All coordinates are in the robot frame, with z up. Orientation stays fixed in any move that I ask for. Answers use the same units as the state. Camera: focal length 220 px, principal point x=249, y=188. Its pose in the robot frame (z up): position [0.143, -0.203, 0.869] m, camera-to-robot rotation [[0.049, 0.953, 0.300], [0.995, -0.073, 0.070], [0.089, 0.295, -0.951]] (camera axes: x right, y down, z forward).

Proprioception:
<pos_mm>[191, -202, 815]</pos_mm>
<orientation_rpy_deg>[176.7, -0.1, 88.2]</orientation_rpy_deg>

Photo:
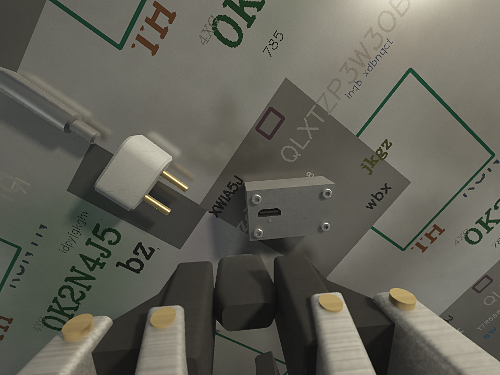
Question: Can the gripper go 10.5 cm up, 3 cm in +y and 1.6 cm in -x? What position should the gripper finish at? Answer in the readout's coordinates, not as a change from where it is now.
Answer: [175, -172, 920]
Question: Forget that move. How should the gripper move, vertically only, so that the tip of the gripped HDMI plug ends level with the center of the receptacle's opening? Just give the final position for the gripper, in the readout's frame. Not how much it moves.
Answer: [191, -202, 773]
